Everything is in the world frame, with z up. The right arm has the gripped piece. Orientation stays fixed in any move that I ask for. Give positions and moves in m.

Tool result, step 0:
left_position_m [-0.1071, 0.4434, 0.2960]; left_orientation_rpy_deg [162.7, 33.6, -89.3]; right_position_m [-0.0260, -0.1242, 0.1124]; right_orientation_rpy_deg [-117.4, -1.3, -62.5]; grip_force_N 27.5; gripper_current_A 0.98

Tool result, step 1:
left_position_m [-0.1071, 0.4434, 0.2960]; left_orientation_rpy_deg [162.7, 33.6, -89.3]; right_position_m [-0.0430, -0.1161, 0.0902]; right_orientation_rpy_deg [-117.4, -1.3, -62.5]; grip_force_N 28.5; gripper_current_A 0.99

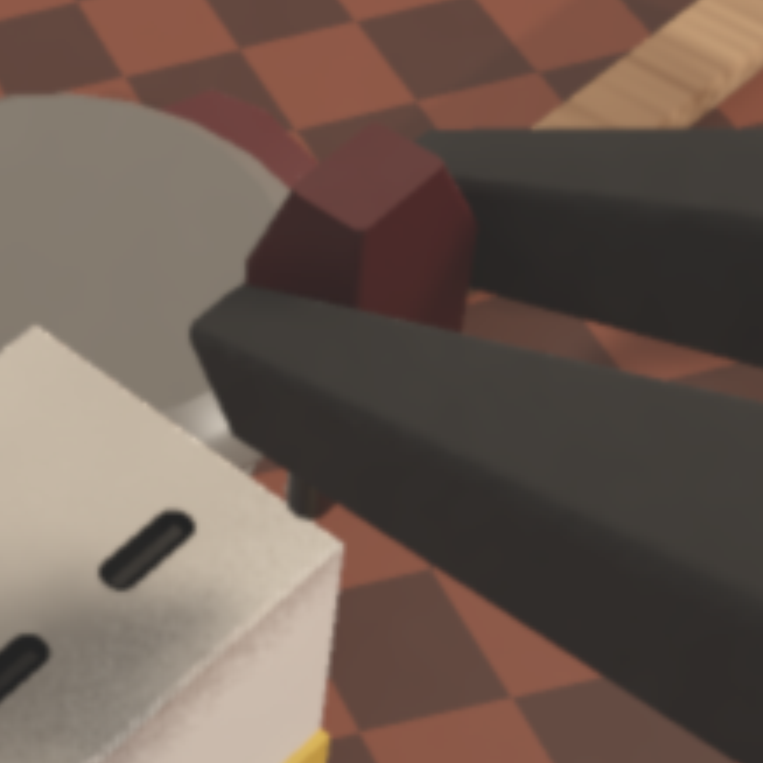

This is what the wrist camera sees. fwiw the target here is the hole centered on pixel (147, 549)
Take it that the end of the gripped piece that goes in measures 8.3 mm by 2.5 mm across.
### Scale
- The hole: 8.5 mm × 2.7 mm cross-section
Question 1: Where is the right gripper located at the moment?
[-0.0430, -0.1161, 0.0902]
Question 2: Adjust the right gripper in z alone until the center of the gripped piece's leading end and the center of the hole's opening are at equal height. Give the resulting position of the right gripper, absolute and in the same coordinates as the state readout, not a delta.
[-0.0430, -0.1161, 0.0778]
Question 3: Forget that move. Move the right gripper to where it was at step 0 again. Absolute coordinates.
[-0.0260, -0.1242, 0.1124]
